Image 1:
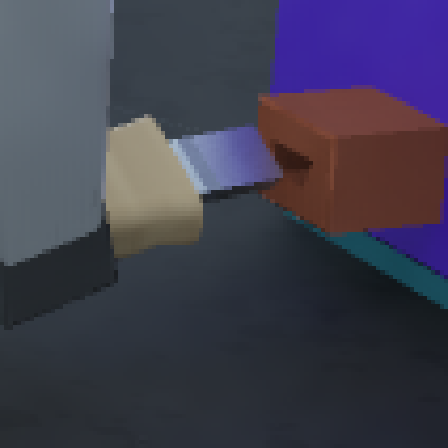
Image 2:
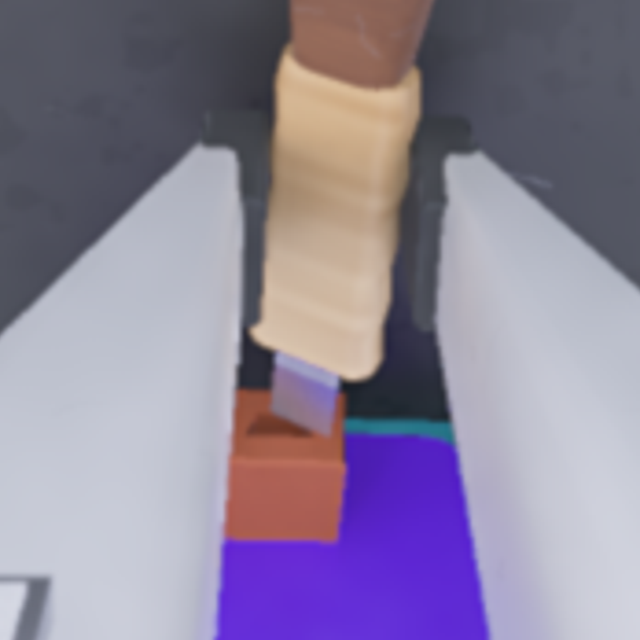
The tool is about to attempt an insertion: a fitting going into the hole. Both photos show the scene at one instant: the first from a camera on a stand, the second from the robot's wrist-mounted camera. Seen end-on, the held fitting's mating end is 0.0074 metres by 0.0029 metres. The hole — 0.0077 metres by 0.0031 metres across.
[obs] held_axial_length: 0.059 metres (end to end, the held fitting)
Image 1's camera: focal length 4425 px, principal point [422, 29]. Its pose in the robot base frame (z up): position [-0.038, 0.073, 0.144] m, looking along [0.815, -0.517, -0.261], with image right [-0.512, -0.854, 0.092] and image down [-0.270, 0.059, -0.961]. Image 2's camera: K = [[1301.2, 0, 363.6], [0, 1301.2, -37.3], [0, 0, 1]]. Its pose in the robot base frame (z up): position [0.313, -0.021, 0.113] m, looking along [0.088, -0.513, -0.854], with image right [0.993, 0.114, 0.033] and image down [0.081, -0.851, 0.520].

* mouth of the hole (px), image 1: [291, 165]
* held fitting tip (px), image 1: [266, 160]
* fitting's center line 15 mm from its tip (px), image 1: [130, 187]
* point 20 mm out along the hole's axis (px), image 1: [113, 182]
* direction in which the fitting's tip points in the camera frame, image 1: [0.86, -0.16, 0.48]
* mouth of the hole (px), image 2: [279, 424]
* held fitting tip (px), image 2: [305, 416]
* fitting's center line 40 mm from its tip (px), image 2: [346, 108]
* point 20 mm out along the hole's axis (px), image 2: [289, 295]
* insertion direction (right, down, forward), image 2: [-0.08, 0.85, 0.52]
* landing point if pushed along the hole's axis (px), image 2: [305, 423]
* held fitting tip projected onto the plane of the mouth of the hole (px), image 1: [276, 159]
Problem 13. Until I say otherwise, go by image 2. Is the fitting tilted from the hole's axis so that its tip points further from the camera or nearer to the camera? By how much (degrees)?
nearer, 6.4 degrees
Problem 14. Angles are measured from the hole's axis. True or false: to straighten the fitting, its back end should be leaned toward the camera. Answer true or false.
true
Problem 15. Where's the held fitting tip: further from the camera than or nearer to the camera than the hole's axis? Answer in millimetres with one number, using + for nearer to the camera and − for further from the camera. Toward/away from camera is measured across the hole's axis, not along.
-0.5
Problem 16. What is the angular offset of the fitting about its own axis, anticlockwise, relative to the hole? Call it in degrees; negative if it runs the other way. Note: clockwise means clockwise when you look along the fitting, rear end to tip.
-26.9
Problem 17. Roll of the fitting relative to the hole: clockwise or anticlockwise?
clockwise
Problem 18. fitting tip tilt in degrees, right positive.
-2.0
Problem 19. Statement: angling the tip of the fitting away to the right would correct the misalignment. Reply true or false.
true
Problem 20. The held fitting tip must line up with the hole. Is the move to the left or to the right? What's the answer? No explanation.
left
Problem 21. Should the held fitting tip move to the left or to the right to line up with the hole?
left
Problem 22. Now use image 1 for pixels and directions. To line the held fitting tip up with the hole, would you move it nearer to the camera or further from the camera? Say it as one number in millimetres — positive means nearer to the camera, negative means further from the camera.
2.8
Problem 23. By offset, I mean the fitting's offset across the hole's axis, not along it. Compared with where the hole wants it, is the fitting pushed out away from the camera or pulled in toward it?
Pushed out
